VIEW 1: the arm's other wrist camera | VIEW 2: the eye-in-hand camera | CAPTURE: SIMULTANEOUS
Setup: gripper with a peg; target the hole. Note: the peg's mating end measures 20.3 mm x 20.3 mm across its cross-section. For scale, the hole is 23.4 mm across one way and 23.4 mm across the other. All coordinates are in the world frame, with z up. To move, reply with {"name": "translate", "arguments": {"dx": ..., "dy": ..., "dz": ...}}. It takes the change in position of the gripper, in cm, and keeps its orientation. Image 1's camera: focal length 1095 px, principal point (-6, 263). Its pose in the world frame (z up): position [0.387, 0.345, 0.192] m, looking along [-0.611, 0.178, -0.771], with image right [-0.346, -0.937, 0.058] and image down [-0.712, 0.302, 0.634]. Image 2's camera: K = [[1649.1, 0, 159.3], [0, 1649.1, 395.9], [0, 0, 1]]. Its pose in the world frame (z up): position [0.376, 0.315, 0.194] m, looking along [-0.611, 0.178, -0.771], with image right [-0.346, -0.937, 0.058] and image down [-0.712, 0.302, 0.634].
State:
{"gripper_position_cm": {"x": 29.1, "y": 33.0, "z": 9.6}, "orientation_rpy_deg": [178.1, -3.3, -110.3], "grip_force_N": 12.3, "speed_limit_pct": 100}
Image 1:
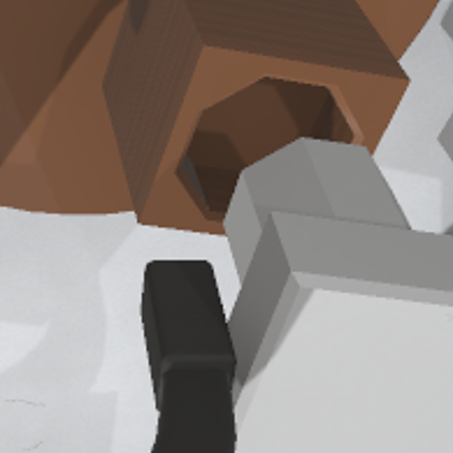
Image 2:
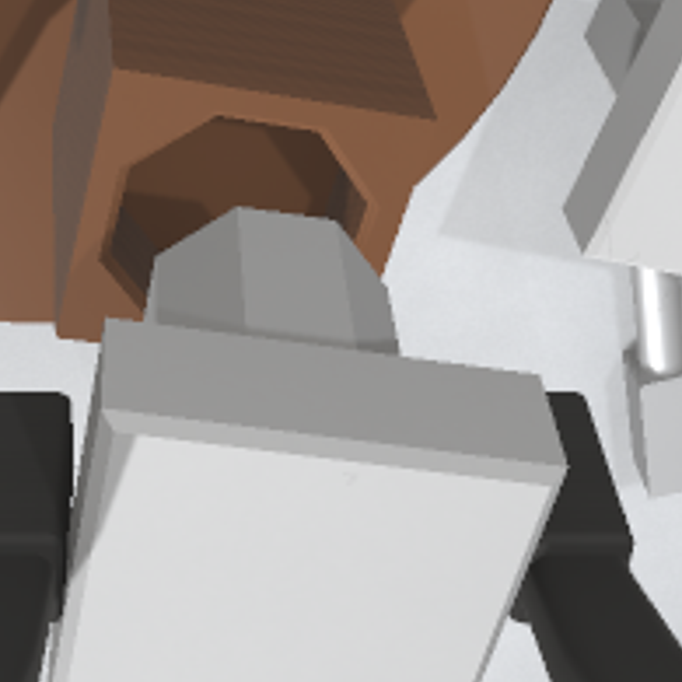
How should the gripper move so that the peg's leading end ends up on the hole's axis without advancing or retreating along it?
{"name": "translate", "arguments": {"dx": -0.2, "dy": 0.1, "dz": 0.0}}
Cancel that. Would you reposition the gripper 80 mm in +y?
{"name": "translate", "arguments": {"dx": 0.0, "dy": 8.0, "dz": 0.0}}
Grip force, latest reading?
12.3 N
